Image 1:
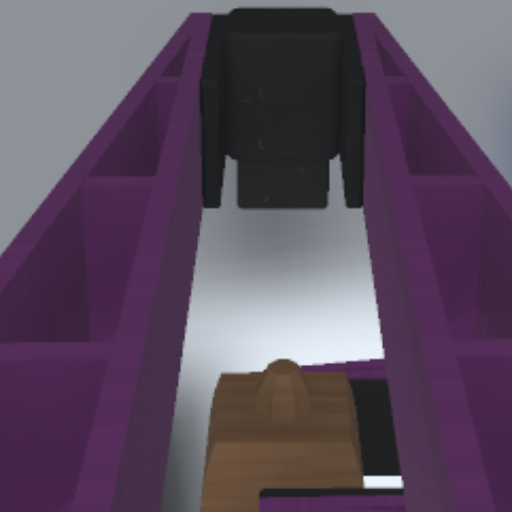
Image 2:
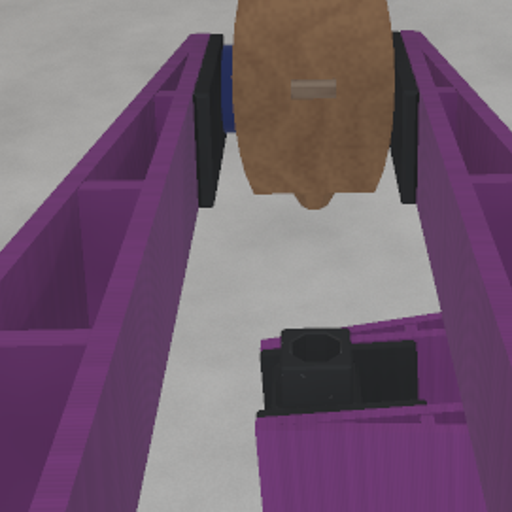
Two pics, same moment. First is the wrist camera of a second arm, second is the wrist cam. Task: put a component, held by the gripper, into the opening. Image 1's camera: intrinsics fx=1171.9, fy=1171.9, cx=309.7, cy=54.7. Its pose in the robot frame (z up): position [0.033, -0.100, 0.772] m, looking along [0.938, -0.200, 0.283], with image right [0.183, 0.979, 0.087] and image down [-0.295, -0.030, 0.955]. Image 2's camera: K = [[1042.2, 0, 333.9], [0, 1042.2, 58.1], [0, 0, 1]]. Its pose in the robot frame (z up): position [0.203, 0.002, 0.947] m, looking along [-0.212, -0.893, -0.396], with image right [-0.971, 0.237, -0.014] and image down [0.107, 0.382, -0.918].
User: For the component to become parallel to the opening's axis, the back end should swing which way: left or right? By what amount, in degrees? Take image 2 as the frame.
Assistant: 0°
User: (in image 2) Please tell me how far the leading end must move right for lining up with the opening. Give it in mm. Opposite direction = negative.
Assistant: 0
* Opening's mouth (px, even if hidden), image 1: (283, 193)
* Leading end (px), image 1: (283, 366)
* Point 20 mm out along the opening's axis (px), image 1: (283, 327)
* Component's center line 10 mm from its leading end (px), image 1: (283, 429)
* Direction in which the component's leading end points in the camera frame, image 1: [0.01, -0.96, -0.27]
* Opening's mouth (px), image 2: (315, 346)
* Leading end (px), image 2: (314, 203)
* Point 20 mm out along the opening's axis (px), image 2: (314, 238)
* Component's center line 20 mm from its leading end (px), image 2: (312, 84)
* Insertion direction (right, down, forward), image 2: [0.00, 0.95, 0.31]
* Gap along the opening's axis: 26 mm
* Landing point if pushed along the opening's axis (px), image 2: (315, 346)
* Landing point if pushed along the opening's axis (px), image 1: (283, 193)
